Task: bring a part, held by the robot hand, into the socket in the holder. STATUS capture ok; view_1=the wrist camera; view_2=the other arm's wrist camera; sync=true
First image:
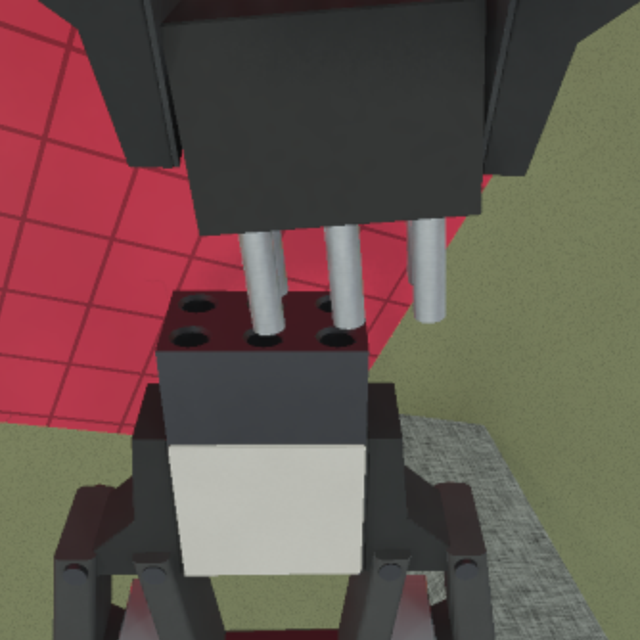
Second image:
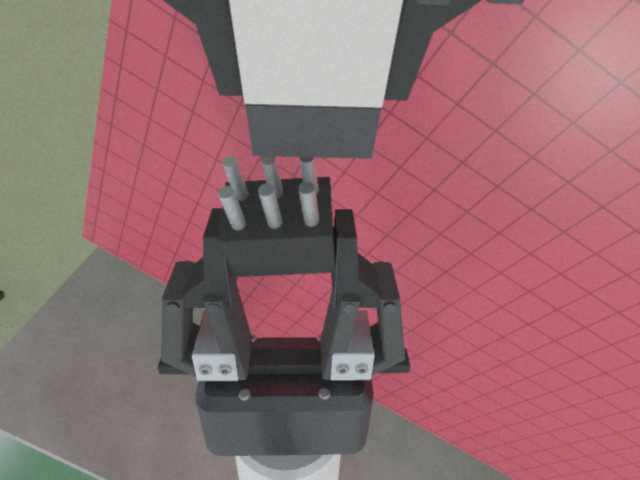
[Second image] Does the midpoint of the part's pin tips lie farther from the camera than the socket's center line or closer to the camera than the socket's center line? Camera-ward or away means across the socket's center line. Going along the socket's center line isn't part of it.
closer

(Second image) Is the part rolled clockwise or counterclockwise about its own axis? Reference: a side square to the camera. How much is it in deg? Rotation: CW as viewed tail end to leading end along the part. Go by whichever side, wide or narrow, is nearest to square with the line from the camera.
counterclockwise, 14°

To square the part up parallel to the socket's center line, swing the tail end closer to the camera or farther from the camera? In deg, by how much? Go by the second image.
farther, 1°

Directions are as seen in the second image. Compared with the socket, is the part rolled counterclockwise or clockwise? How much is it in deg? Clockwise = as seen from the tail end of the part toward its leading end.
clockwise, 1°

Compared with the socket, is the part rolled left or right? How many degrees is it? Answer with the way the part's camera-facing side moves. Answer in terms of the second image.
right, 1°

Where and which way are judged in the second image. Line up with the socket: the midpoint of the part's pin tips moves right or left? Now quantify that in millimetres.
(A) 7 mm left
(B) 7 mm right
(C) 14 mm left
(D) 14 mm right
D

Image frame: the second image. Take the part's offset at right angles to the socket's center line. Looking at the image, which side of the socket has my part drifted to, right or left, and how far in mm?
Left, 14 mm

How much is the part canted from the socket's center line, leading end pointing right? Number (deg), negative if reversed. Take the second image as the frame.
-6

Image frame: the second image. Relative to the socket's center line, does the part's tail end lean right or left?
right

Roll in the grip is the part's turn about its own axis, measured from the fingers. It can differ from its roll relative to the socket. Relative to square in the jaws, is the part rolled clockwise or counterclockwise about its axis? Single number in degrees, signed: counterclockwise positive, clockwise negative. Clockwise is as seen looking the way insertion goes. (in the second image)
0

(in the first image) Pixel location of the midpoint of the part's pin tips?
(348, 303)

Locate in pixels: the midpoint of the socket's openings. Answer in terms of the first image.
(265, 319)

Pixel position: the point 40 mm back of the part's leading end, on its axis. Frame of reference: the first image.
(324, 16)

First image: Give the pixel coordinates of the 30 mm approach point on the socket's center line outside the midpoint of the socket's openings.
(257, 137)

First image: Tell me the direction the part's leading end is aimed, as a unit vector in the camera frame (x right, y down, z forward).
[0.07, 0.79, 0.60]

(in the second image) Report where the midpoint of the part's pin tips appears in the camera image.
(267, 174)

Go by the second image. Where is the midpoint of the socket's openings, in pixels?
(313, 129)

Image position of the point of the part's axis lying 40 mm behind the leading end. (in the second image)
(285, 242)

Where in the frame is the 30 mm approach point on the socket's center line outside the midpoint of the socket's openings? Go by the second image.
(311, 191)

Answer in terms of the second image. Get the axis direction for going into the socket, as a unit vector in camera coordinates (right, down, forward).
[0.03, -0.52, -0.85]

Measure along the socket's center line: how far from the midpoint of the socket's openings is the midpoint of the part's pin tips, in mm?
8 mm

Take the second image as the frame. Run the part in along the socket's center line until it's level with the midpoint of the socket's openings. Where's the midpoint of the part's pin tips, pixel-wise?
(264, 155)

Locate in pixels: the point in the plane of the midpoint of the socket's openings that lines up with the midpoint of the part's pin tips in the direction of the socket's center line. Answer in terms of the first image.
(347, 350)
